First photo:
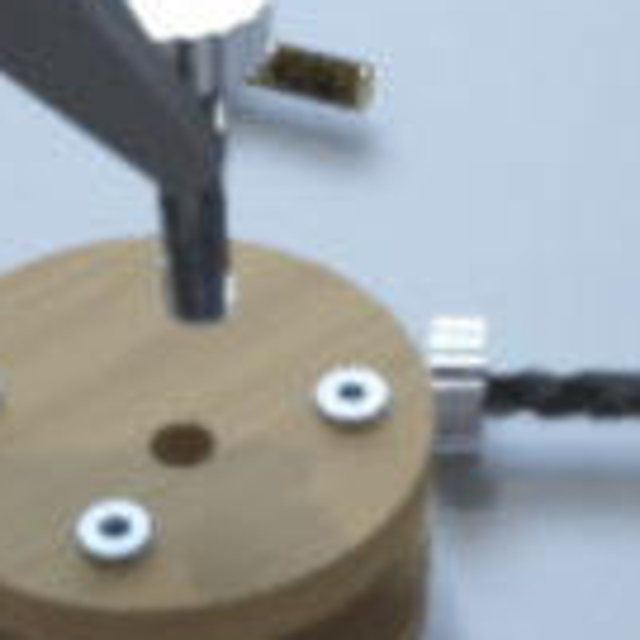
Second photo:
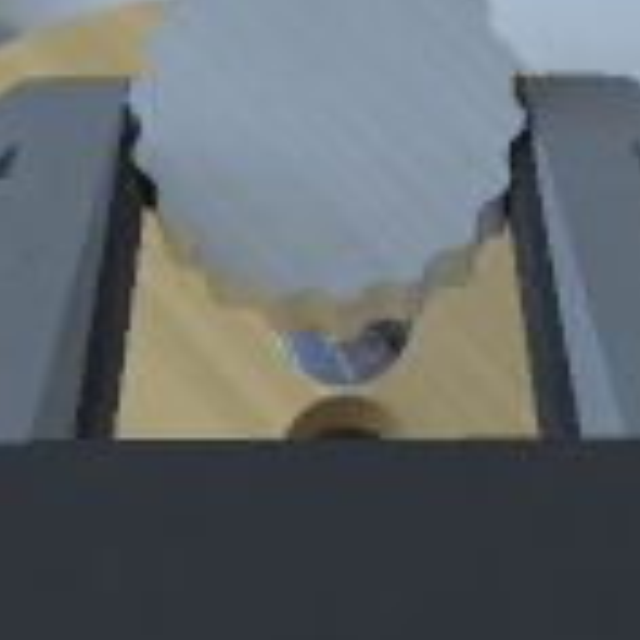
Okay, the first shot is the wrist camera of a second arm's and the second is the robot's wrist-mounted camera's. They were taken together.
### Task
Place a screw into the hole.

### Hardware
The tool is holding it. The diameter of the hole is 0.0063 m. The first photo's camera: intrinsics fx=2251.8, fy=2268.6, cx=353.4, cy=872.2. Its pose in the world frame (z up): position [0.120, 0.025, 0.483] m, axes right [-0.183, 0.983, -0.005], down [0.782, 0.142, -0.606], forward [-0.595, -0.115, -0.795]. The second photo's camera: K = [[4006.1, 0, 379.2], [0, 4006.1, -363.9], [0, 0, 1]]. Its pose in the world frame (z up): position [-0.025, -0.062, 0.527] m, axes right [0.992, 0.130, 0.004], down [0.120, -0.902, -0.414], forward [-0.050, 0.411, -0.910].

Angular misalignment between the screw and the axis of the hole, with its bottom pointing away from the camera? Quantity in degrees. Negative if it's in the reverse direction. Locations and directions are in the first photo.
-1
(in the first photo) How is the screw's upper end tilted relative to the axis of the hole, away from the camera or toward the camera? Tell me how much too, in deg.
Away, 1°
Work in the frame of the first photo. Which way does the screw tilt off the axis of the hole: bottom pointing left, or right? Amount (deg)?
0°
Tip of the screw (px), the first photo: (199, 307)
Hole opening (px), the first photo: (182, 444)
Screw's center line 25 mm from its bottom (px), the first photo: (180, 44)
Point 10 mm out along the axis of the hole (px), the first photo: (175, 358)
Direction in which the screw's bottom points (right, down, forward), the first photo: [0.00, 0.62, 0.79]
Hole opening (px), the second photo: (346, 461)
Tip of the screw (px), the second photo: (343, 322)
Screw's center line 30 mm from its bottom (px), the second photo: (326, 107)
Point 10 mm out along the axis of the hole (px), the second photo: (346, 410)
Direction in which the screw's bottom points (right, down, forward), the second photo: [0.01, 0.42, 0.91]
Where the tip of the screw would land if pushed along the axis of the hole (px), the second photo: (344, 408)
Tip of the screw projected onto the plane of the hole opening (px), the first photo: (209, 445)
